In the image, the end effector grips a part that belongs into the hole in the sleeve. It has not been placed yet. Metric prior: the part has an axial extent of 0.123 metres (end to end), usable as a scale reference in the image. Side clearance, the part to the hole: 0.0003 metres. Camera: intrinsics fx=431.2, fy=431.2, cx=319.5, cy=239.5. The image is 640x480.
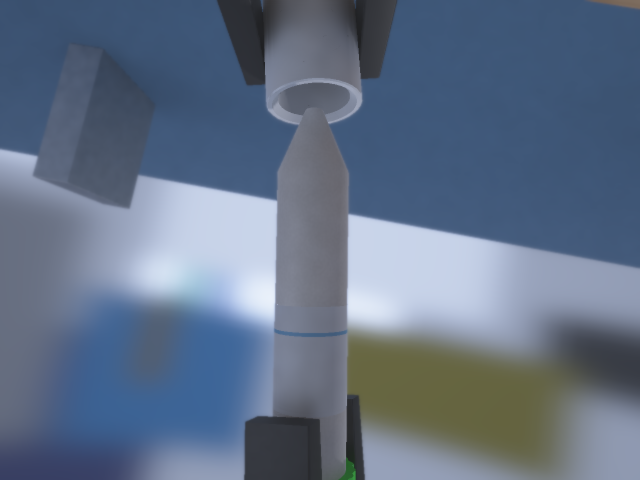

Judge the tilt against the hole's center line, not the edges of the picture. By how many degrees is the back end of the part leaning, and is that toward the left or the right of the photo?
4°, toward the left.
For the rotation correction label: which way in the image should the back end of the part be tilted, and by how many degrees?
Right, 4°
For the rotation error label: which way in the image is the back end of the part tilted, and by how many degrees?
Left, 4°
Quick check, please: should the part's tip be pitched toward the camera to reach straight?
No
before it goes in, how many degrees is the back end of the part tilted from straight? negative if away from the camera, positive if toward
-6°
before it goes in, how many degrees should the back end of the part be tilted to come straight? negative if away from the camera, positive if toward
+6°
